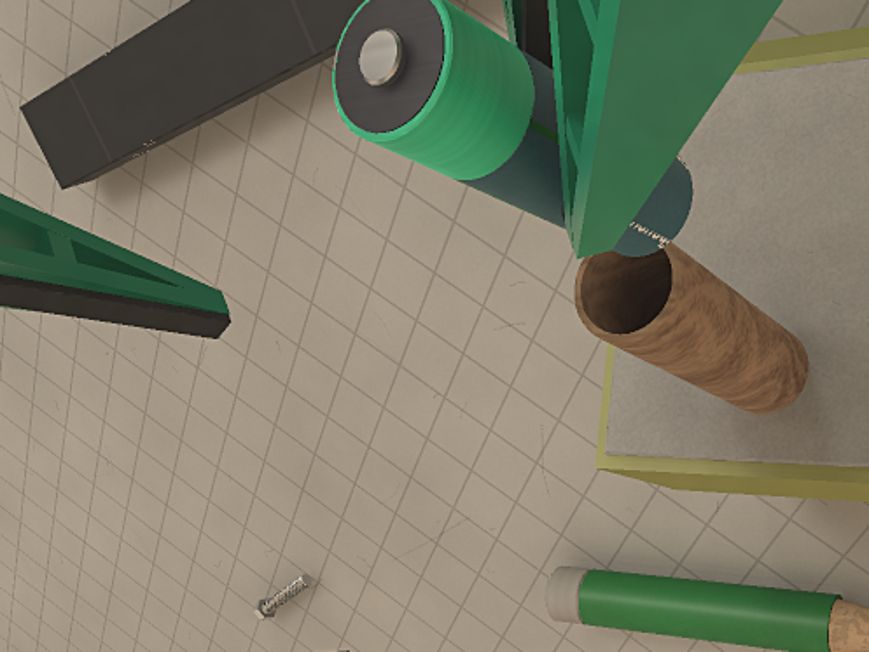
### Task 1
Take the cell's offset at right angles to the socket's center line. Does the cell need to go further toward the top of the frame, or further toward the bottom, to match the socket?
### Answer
Further toward the bottom

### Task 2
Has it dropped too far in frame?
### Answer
No

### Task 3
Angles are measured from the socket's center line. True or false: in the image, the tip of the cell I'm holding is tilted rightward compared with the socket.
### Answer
True

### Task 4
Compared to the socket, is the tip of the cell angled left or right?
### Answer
Right.

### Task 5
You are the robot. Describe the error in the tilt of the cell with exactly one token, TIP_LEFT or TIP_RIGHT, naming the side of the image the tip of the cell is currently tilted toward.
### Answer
TIP_RIGHT

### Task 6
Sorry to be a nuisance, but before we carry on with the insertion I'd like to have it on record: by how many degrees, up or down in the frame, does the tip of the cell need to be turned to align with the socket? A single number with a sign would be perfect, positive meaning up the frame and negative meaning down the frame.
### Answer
-3°

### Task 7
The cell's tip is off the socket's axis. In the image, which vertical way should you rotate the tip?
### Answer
Down

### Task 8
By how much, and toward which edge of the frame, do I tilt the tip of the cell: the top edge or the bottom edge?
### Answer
3° toward the bottom edge

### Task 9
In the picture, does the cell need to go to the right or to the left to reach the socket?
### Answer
It needs to go to the left.

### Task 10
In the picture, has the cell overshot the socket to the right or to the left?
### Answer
It has overshot to the right.
